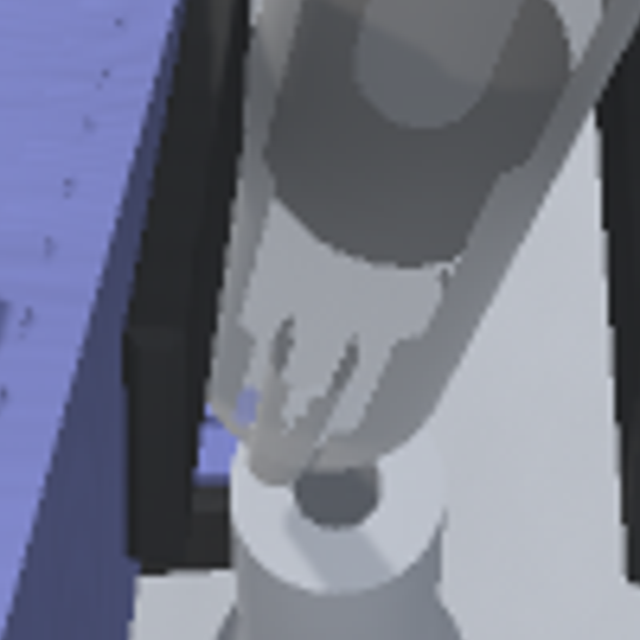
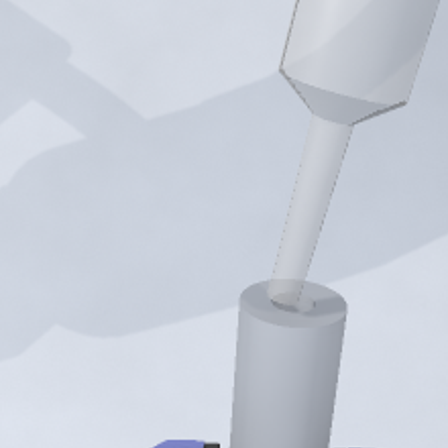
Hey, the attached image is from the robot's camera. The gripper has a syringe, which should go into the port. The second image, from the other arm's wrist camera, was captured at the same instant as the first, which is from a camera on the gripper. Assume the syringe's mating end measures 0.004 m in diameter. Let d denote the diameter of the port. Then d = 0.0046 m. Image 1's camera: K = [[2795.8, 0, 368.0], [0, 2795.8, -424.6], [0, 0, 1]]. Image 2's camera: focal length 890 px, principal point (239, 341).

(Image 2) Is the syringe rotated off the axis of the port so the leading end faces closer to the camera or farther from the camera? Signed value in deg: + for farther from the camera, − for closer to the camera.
-6

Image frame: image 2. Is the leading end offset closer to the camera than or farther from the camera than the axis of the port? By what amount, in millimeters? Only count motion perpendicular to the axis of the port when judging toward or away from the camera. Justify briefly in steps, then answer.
Image 2: leading end at (282, 298), port at (293, 302)
Image 1: leading end at (276, 455), port at (337, 485)
Let g be the gap along the axis, d the offset away from image 2's camera, and s the offset to the right in image 2
s ≈ -1.1 mm
In image 2 it looks 0.3 mm out along the axis: 0.9 g + 0.45 d = 0.3
In image 1 it looks -3.1 mm across the axis (right is positive): 1.0 d + 0.09 s = -3.1
Solving: g = 1.8 mm, d = -3.0 mm
Answer: 3.0 mm closer
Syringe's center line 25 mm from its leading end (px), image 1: (330, 309)
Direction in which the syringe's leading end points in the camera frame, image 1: [-0.12, 0.52, 0.84]
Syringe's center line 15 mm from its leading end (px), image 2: (323, 153)
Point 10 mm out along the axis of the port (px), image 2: (302, 211)
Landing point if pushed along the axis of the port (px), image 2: (281, 314)
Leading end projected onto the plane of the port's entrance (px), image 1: (277, 470)
